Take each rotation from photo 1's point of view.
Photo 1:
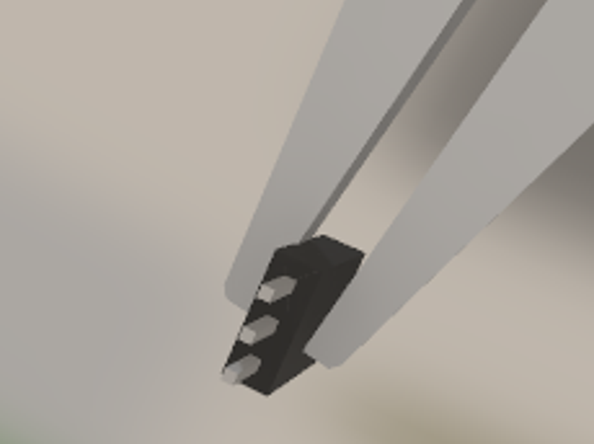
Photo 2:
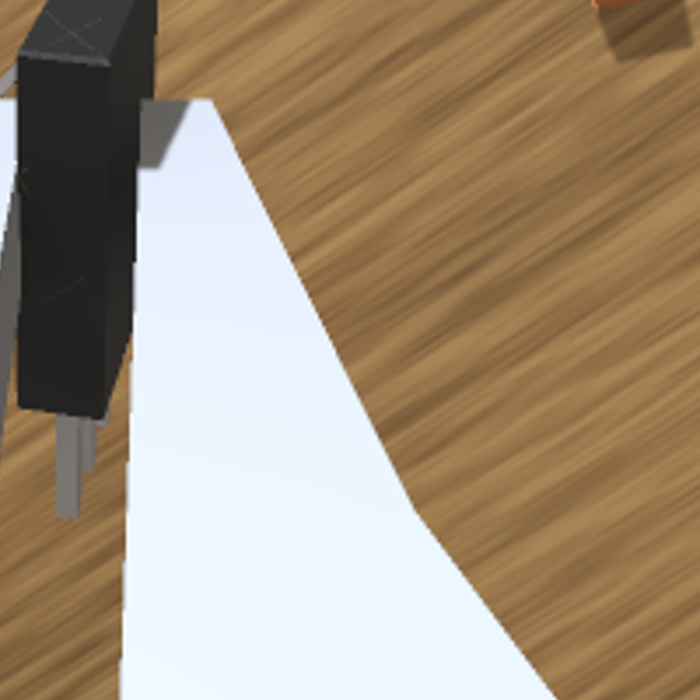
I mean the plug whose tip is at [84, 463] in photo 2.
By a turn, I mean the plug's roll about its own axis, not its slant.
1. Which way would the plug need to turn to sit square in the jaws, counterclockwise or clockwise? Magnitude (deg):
Clockwise, 10°
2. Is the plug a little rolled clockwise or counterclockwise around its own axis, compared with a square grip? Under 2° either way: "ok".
Counterclockwise
